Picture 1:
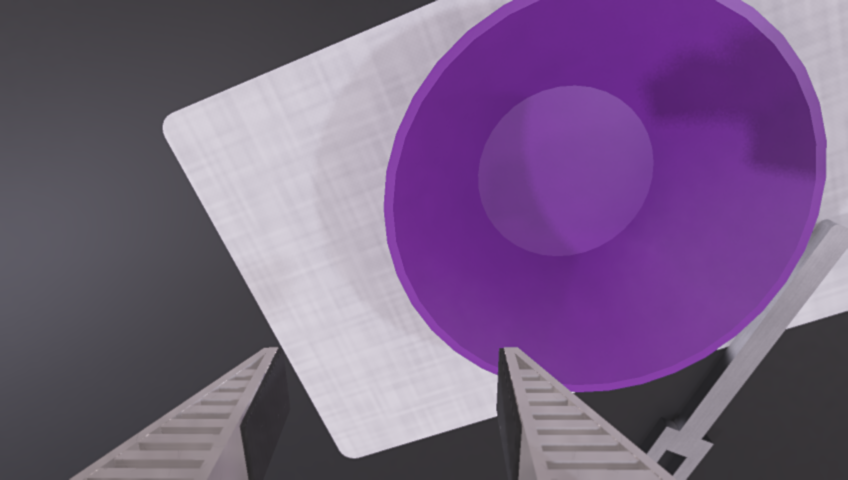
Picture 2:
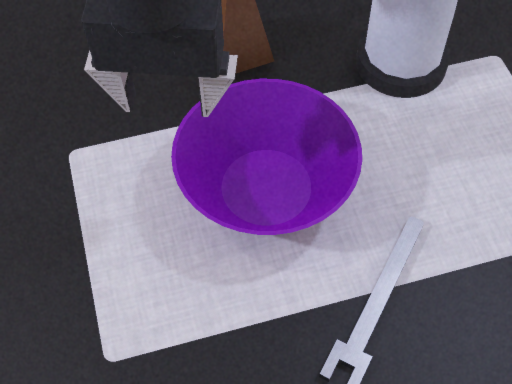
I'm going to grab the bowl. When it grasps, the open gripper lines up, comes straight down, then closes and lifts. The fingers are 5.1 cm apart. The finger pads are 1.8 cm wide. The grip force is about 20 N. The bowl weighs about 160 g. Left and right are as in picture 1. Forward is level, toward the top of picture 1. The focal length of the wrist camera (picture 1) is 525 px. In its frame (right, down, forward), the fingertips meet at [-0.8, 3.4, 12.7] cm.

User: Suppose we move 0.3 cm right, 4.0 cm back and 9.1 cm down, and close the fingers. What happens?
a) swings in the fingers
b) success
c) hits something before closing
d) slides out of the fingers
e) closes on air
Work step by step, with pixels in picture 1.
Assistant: Open fingertips: [357, 331] and [476, 330]
Their height above the table: 4.3 cm
Way in: a finger hits the bowl at [478, 363].
Answer: c
